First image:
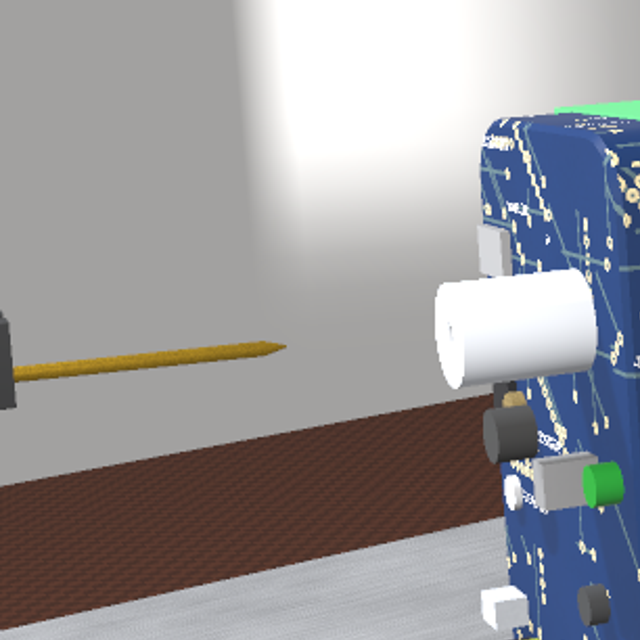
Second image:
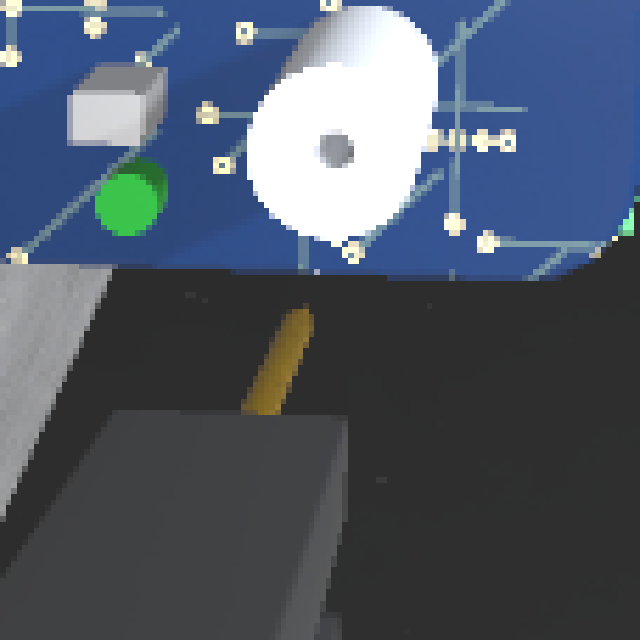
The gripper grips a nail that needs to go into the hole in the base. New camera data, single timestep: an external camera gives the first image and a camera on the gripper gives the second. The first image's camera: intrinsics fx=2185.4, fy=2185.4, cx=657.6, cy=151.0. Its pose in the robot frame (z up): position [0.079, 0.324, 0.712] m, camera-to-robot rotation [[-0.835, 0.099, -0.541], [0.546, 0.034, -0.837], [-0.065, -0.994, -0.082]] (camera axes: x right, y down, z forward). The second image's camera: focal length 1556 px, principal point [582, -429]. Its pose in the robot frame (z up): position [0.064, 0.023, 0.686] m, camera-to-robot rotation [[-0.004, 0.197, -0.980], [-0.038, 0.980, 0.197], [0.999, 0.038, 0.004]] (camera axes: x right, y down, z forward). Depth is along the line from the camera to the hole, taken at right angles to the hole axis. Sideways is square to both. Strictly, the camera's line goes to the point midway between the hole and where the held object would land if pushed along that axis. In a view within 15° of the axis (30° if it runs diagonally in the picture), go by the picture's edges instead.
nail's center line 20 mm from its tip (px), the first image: [111, 364]
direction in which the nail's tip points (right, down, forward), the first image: [0.96, -0.08, 0.27]
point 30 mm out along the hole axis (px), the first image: [201, 366]
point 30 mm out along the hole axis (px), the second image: [247, 350]
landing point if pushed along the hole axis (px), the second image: [352, 182]
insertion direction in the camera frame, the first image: [0.93, -0.09, 0.35]

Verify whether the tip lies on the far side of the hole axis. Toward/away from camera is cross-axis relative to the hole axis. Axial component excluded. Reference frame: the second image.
yes

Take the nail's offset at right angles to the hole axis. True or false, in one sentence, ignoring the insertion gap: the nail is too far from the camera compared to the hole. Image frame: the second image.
True, it is too far from the camera.

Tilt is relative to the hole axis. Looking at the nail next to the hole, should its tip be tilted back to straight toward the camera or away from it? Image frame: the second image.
Its tip should be tilted back toward the camera.

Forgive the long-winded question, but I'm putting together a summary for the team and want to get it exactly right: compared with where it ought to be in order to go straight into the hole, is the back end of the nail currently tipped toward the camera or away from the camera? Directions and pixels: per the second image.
Toward
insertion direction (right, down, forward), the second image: [0.00, 0.01, 1.00]
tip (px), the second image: [305, 308]
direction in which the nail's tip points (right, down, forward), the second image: [-0.01, 0.10, 0.99]
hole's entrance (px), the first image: [449, 336]
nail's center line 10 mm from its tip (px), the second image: [274, 376]
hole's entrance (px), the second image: [333, 152]
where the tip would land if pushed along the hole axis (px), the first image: [453, 325]
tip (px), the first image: [286, 346]

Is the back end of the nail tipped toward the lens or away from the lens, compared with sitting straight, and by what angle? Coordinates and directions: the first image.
Away from the lens, 5°

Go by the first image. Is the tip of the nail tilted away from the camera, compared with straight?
No
